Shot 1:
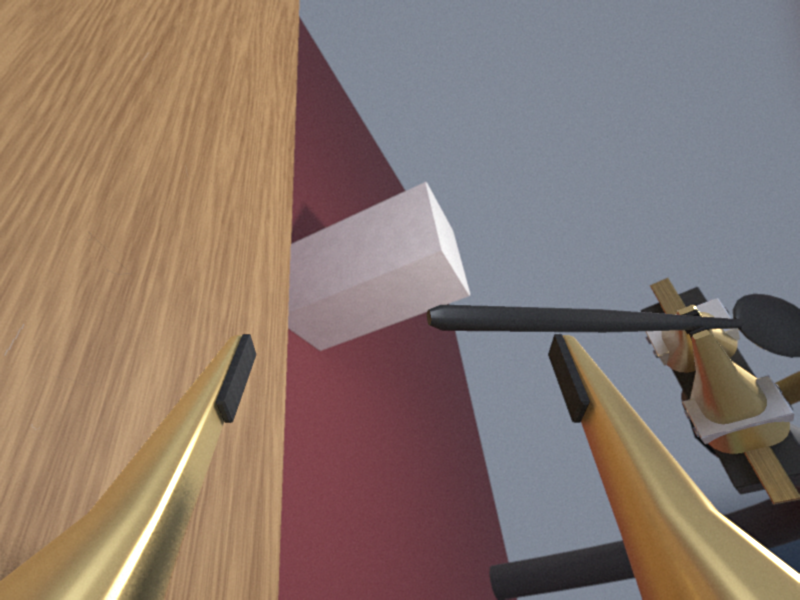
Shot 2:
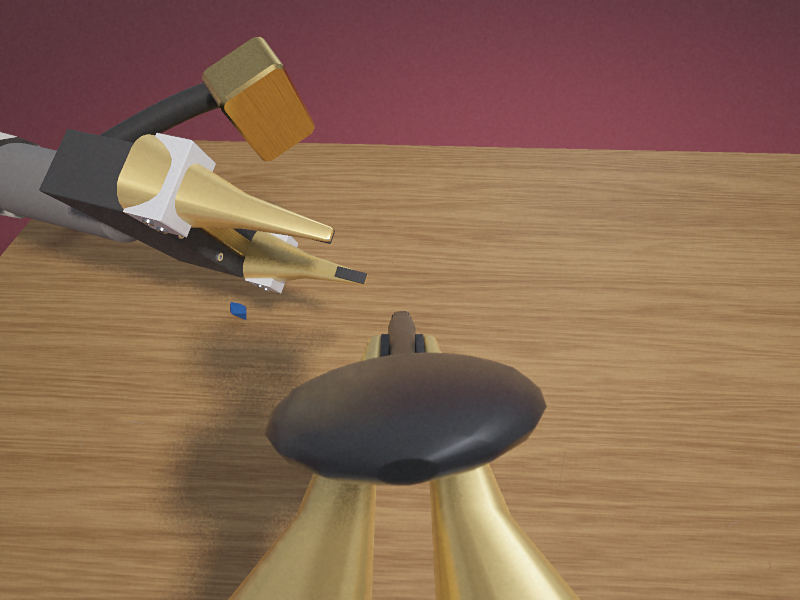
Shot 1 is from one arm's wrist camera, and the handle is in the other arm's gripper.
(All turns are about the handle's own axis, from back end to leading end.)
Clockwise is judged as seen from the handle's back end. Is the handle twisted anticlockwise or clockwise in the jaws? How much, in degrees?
6° anticlockwise
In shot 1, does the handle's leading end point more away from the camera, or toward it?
Toward
